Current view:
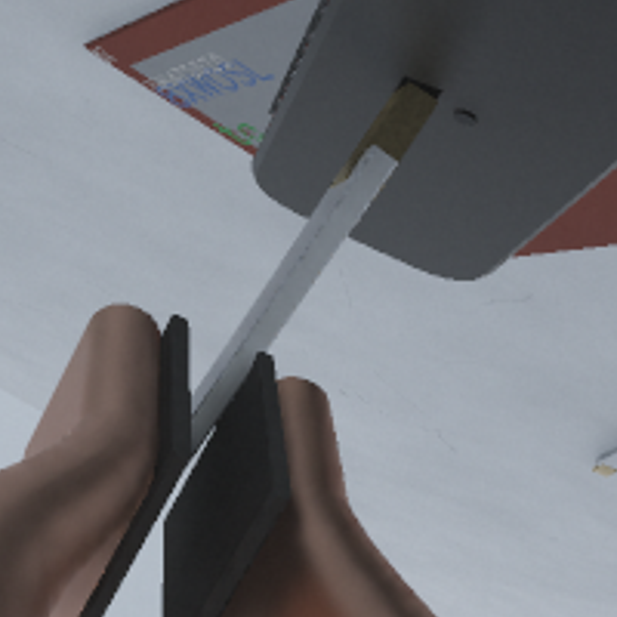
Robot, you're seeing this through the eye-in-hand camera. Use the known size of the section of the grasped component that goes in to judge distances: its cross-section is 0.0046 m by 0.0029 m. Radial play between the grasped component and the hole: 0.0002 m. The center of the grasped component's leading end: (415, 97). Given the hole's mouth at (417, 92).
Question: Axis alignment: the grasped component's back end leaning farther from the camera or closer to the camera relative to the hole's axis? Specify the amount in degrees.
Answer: 1 degree closer

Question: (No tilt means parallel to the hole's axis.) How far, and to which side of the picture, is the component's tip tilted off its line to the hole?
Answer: 10° to the right

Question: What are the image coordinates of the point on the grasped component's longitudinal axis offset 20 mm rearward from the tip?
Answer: (284, 291)

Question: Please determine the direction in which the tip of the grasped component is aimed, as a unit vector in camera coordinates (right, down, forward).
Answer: [0.56, -0.77, 0.32]

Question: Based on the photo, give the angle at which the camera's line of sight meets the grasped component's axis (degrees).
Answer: 66

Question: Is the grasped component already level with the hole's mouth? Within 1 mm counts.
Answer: Yes

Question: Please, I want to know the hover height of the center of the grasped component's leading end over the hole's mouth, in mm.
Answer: 0.4

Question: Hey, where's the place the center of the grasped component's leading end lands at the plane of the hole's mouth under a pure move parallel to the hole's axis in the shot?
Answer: (417, 92)
